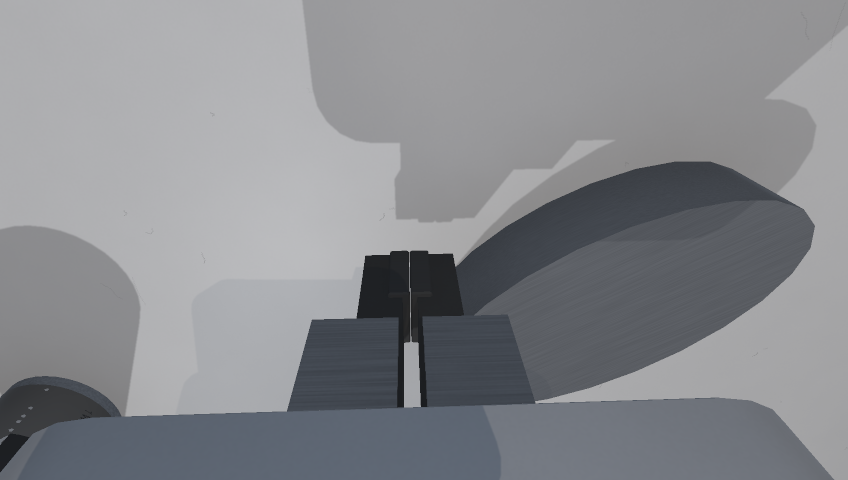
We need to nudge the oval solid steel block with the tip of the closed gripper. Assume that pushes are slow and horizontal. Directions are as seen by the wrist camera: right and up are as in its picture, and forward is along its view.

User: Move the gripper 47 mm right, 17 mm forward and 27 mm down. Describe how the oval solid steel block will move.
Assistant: It slides, and turns counterclockwise by about 30° (seen from above).

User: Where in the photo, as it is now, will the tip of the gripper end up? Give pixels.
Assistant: (532, 340)

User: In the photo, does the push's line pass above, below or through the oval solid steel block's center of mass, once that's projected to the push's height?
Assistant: Below it

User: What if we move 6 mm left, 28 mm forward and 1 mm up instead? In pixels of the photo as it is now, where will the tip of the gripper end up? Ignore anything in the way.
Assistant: (396, 265)

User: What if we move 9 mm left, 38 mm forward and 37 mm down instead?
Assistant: (392, 353)
